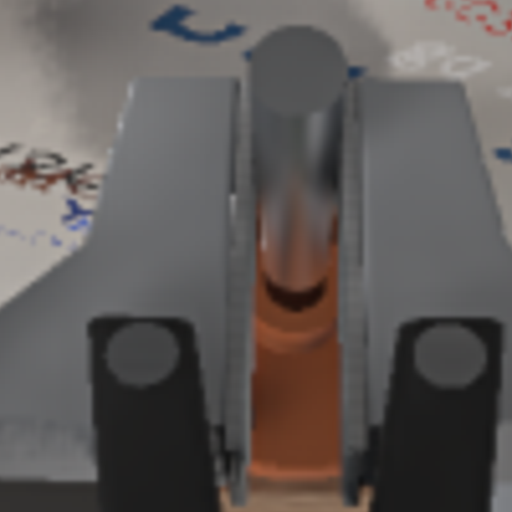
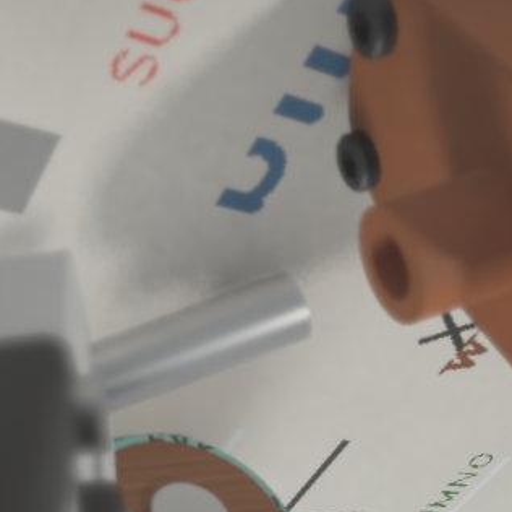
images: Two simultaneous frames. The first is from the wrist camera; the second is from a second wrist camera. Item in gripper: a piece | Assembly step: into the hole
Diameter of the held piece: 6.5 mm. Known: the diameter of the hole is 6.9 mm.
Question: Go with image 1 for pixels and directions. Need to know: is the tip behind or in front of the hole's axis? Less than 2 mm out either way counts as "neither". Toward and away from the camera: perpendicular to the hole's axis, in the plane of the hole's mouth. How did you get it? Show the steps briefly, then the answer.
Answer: Image 1: tip at [296, 258], hole at [296, 280]
Image 2: tip at [294, 305], hole at [389, 265]
Let g be the gap along the axis, d the offset away from image 1's camera, and s the offset to the right in image 1
s ≈ -0.2 mm
In image 1 it looks 2.1 mm out along the axis: 0.27 g + 0.96 d = 2.1
In image 2 it looks 8.9 mm out along the axis: 0.91 g + 0.23 d - 0.34 s = 8.9
Solving: g = 9.9 mm, d = -0.6 mm
Answer: neither
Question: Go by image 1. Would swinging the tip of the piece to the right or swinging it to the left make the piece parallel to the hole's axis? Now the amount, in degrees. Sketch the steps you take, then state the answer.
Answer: Tip at [296, 258]
30 mm back along its center line: [297, 143]
If it were straight, that would be at [310, 142]
The difference has a component of 13.0 px to the left
At about 13.56 px/mm, that's 13.0 / 13.56 = 1.0 mm
Its rear end leans asin(1.0 / 30) = 2° that way, so its tip points to the right
Answer: left, 2 degrees
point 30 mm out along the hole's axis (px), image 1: [308, 182]
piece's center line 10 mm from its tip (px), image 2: [193, 343]
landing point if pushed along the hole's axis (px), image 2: [392, 272]
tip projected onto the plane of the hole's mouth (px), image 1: [293, 285]
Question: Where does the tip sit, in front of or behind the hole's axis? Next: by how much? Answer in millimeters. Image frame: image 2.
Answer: in front, 0.2 mm
